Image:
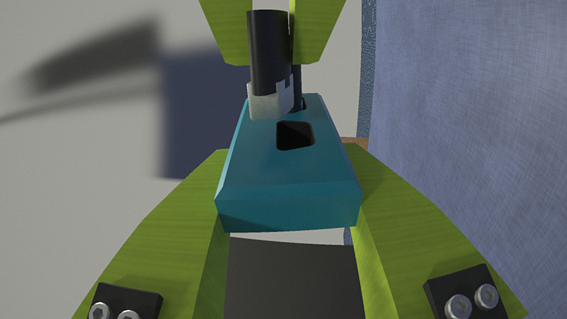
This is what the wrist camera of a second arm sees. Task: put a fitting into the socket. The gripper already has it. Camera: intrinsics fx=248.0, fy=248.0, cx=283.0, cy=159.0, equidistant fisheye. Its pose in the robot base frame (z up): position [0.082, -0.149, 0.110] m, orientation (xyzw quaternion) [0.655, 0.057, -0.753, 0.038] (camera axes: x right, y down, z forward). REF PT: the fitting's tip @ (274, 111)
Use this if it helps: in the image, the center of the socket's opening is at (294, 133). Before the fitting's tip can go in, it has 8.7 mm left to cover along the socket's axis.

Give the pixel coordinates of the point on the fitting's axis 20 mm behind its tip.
(271, 51)

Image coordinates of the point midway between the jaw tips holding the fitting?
(271, 63)

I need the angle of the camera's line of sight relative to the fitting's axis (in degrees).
71.5

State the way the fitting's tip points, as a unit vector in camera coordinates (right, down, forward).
[0.05, 0.87, 0.49]

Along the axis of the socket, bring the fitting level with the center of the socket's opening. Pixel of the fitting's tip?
(276, 134)

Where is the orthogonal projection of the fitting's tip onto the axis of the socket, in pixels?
(294, 110)

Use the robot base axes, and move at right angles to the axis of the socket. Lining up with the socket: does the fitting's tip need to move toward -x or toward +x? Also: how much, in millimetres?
1 mm -x

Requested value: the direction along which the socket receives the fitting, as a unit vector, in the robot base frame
[-0.45, -0.90, 0.00]

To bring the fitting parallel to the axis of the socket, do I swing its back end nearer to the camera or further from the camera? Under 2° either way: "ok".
nearer

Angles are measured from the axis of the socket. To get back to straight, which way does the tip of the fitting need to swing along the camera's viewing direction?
Away from the camera

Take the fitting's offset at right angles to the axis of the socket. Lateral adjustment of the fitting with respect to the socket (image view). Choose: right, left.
Right

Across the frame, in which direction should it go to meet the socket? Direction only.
right

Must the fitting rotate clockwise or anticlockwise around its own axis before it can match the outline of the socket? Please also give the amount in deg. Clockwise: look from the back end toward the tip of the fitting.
19.1° anticlockwise

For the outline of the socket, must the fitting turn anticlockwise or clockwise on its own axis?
anticlockwise

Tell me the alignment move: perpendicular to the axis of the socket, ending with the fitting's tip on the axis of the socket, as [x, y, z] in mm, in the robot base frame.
[-1.2, 0.6, -6.3]
